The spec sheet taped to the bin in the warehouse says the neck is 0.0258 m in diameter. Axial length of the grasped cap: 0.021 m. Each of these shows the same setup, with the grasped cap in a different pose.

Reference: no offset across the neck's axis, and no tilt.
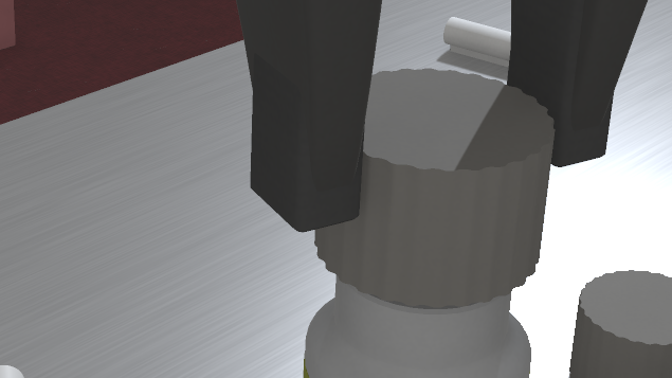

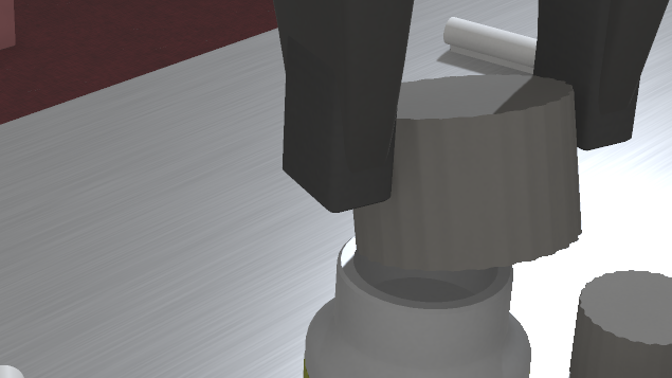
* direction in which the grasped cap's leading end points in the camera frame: [0.07, 0.98, 0.18]
